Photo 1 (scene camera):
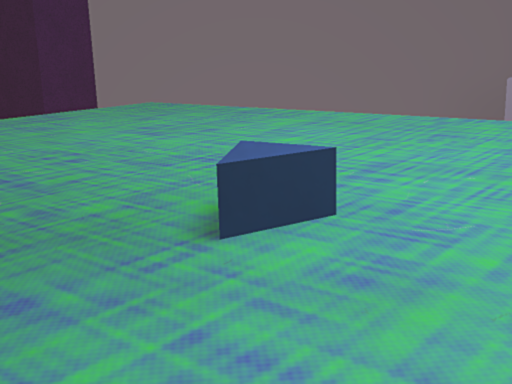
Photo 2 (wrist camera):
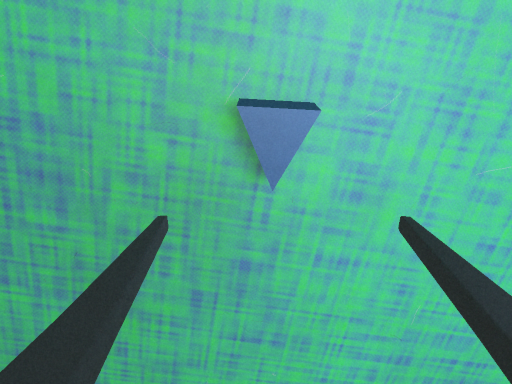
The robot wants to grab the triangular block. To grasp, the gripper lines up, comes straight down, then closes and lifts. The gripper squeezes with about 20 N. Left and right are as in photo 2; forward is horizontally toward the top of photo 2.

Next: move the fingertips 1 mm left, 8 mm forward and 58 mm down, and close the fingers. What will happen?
A finger catches its edge, and pushes it aside.

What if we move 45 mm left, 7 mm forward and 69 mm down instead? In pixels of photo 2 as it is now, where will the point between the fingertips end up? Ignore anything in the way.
[197, 154]

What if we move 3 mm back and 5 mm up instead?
[283, 234]

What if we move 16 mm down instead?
[280, 204]

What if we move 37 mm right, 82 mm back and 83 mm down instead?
[323, 268]

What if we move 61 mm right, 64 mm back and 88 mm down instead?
[357, 243]

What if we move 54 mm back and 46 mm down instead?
[275, 266]

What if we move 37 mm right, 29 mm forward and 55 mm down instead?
[350, 121]

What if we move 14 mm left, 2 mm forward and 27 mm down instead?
[249, 191]
